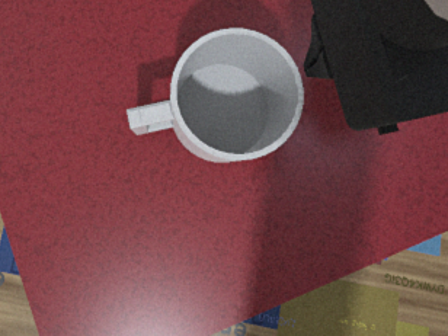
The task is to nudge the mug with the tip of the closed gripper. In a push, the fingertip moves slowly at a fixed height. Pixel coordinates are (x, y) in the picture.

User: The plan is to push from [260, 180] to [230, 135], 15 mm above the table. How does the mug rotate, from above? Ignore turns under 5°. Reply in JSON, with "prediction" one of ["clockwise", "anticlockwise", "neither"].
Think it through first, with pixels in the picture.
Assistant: In the picture, it goes mostly up.
The center of mass is at [218, 105]. Projected to the push's height, it's at [215, 110].
The push's line passes through the center of mass.
Pushing up, through the center of mass, slides it with almost no turn.
Answer: {"prediction": "neither"}
